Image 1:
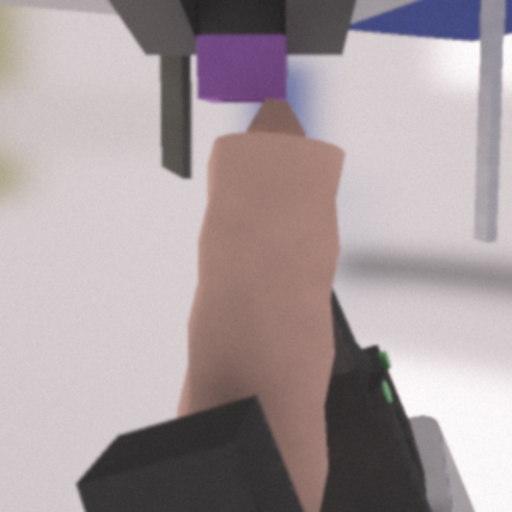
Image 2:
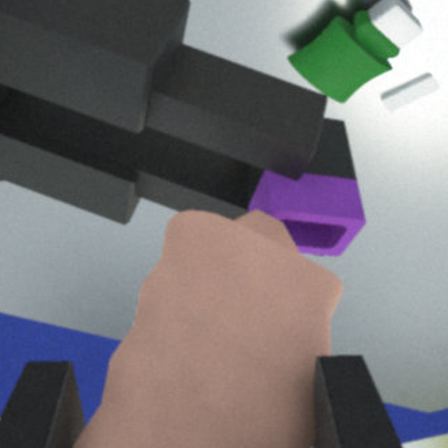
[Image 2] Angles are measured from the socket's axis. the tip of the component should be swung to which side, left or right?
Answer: left
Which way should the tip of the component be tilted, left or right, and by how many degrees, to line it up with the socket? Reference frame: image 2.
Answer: Left, 18 degrees
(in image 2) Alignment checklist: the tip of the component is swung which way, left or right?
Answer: right
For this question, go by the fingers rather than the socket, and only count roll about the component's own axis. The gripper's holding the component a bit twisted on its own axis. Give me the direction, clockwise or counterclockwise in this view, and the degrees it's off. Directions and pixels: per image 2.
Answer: Clockwise, 24°
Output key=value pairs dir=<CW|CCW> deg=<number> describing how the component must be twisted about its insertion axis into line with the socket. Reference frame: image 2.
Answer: dir=CCW deg=11
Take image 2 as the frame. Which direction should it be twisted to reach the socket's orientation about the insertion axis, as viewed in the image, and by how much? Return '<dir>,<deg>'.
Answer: counterclockwise,11
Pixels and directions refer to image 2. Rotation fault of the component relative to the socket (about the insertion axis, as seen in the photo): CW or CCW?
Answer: CW
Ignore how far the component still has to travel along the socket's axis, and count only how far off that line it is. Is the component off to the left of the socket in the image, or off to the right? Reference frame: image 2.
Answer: It's off to the left.
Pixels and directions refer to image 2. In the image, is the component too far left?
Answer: Yes
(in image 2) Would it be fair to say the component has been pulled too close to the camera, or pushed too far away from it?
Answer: pulled
